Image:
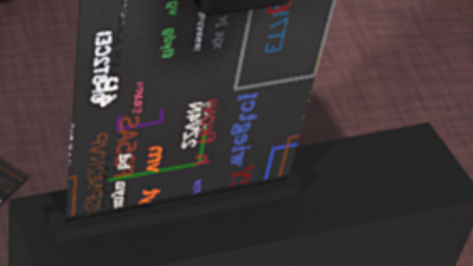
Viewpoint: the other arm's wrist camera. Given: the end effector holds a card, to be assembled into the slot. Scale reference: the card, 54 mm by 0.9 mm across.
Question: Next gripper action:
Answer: It's lined up and straight, so slide it straight in.

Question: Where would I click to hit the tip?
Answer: (179, 194)

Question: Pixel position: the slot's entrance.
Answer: (178, 198)

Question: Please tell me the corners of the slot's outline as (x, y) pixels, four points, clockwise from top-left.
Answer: (68, 217), (281, 176), (284, 180), (70, 221)

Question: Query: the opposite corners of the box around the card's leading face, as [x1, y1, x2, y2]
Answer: [71, 173, 283, 216]

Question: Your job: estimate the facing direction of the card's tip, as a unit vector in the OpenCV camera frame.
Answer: [-0.05, 0.62, 0.79]

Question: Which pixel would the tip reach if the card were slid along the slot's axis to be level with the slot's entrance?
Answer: (178, 198)
